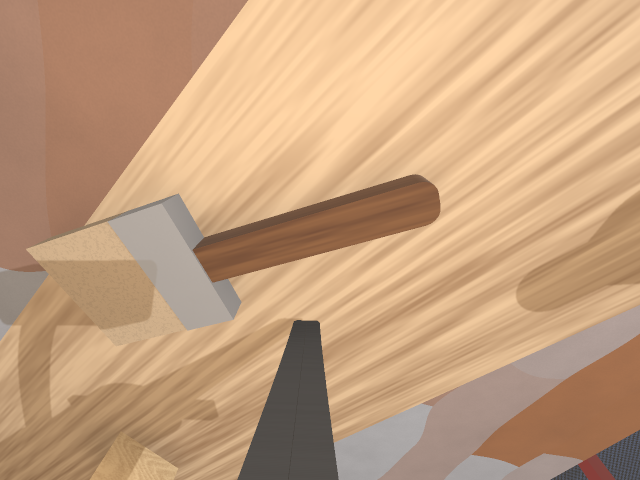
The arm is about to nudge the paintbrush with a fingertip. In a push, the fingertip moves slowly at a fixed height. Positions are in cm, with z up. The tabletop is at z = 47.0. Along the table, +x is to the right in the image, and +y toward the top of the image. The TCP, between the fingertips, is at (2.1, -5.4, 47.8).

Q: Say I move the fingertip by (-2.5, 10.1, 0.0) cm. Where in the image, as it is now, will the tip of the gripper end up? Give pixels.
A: (226, 100)

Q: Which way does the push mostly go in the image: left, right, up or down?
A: up

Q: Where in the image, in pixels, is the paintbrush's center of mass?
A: (196, 263)

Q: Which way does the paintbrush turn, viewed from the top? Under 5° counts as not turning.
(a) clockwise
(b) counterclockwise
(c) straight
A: b
